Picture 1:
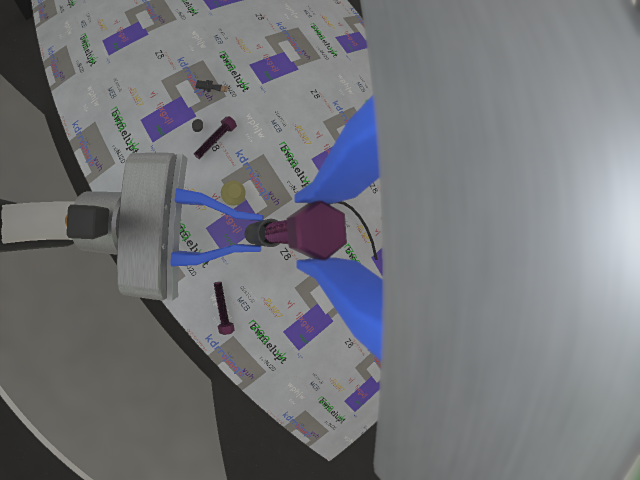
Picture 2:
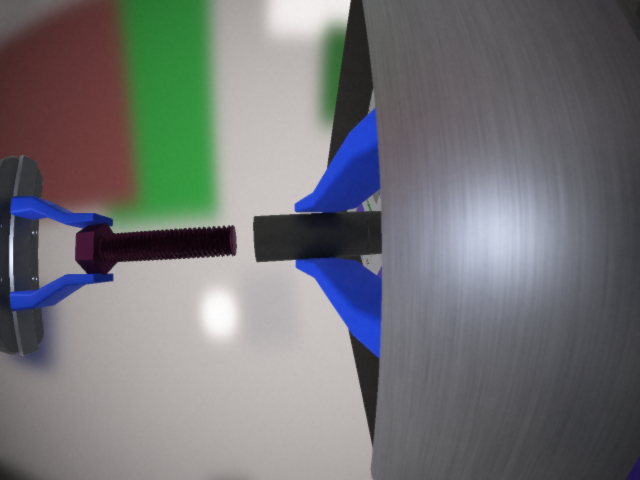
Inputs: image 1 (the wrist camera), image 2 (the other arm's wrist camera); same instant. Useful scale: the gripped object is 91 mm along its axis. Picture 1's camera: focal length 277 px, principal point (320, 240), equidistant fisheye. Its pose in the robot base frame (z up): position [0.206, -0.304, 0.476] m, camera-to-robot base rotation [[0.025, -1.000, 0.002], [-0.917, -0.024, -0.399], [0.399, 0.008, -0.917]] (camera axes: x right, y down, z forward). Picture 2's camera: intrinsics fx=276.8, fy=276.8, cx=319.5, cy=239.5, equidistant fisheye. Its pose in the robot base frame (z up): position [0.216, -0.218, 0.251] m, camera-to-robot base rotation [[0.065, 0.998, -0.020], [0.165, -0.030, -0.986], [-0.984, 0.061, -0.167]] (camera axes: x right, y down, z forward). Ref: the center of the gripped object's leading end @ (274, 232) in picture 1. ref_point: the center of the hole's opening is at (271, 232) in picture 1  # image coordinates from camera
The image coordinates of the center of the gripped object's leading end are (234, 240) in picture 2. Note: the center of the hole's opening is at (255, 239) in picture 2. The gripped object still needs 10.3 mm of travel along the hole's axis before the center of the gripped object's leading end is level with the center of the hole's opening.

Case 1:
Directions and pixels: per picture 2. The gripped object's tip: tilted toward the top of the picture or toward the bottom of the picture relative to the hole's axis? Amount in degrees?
0.0°
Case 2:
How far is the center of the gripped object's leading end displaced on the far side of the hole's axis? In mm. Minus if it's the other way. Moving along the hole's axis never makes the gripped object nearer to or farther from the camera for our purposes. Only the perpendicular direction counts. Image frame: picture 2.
0.0
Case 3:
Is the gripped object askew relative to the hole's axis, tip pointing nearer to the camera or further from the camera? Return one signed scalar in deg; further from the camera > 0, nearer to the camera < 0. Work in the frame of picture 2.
0.0
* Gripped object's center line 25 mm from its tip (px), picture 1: (283, 232)
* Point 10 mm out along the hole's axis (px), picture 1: (274, 232)
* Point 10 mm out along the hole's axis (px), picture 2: (235, 240)
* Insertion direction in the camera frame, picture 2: [0.98, -0.06, 0.17]
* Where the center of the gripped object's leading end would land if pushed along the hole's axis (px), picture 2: (255, 239)
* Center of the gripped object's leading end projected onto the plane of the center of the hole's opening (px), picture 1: (271, 232)
